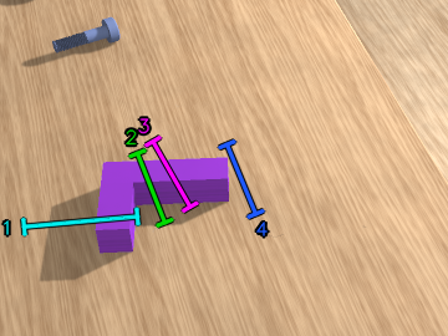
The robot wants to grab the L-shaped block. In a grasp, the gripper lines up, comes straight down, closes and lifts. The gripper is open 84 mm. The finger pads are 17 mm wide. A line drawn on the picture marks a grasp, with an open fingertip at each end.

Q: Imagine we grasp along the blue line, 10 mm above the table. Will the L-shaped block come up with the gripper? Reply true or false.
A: false
